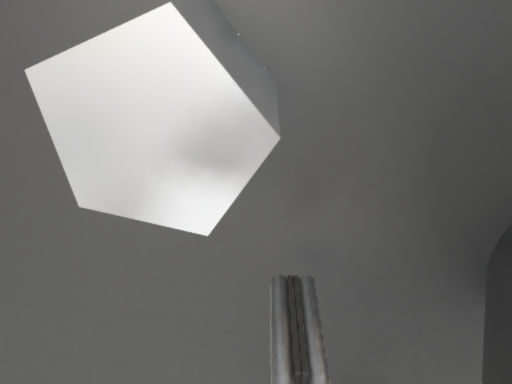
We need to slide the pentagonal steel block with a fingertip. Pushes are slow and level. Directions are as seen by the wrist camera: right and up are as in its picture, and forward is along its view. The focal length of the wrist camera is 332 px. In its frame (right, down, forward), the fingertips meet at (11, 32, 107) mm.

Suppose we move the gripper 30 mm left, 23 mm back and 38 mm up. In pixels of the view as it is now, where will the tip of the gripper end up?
(182, 167)

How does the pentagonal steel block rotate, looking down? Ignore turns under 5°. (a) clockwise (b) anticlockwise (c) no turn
a
